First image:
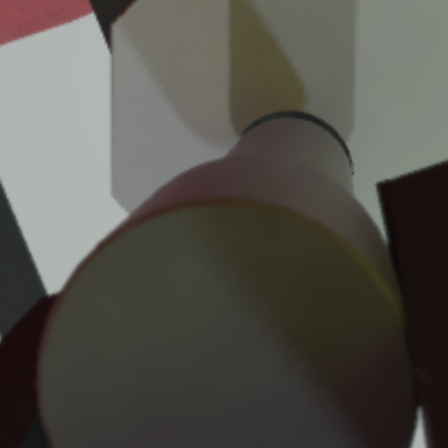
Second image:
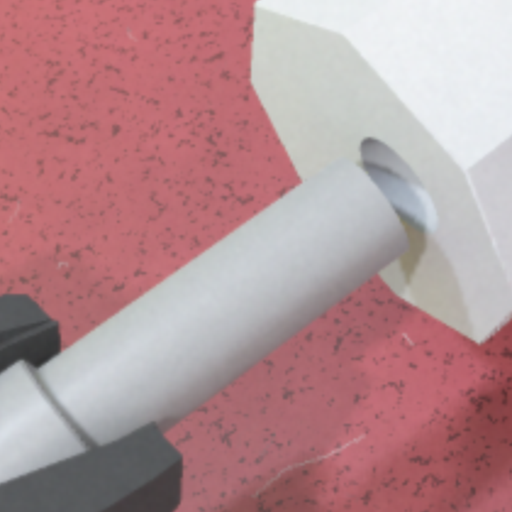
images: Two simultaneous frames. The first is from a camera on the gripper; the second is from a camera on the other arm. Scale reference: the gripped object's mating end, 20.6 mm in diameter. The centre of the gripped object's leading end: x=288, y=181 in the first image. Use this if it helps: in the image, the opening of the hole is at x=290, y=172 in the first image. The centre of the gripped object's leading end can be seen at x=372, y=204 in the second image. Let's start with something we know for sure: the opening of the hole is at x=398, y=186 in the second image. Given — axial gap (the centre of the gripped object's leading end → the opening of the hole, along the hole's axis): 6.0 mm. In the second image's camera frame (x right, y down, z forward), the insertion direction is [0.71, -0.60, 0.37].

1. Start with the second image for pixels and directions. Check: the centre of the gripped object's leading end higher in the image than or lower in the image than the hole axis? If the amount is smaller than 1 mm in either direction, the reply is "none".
none
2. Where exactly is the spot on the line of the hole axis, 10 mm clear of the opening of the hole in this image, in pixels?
x=356, y=218
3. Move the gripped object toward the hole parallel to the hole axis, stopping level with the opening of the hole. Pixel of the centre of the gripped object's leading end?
x=397, y=185
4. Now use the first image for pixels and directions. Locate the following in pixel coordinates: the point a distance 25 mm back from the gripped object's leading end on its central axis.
x=278, y=213
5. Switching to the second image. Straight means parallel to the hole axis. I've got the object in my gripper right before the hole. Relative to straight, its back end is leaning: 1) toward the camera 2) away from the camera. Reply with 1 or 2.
2
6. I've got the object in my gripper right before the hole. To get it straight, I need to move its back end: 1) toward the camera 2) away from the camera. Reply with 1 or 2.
1
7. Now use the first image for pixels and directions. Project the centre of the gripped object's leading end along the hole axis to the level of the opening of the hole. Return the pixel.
x=291, y=172
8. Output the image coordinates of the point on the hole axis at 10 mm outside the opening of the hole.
x=284, y=188
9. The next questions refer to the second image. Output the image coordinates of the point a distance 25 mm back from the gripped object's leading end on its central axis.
x=259, y=287
